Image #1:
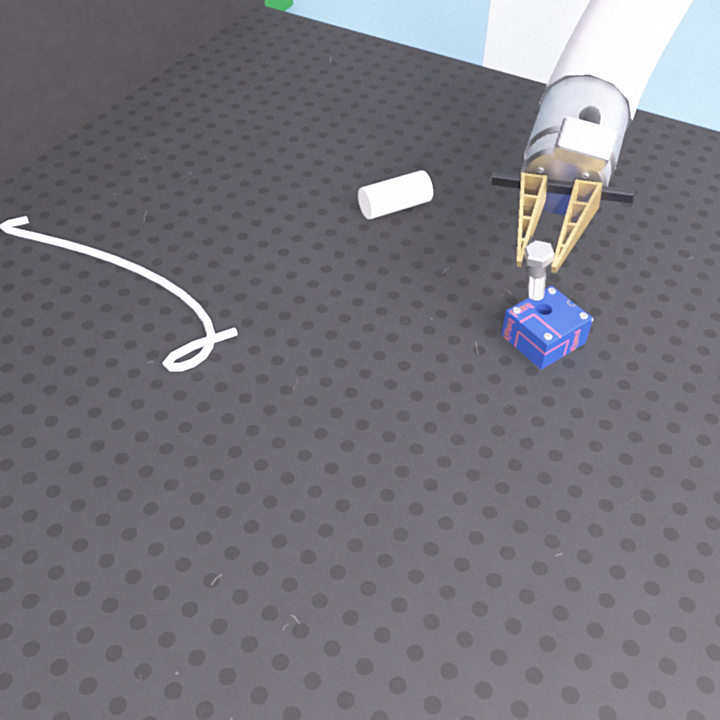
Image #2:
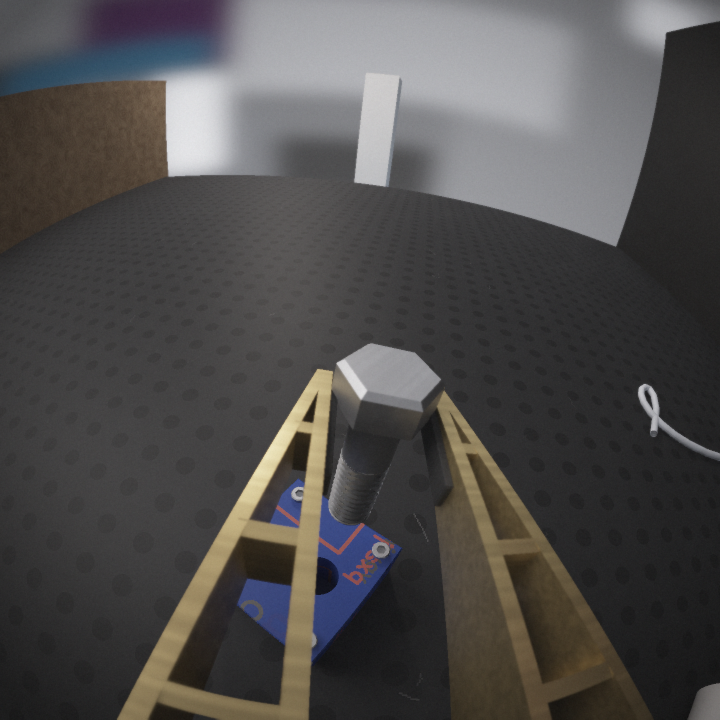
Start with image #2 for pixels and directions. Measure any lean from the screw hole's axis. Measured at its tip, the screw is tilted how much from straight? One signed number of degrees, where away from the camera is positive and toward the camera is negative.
-6°
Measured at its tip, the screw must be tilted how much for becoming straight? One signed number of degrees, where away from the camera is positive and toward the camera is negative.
+6°
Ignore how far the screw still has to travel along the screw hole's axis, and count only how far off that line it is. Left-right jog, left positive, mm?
7.2 mm
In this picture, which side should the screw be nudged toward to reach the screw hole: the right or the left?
It should be nudged toward the left.
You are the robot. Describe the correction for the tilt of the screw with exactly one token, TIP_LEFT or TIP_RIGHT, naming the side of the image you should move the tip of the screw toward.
TIP_RIGHT
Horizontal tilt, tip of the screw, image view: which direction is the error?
Left
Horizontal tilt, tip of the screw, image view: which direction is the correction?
Right
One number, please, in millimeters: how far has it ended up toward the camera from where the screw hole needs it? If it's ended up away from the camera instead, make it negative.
-13.4 mm
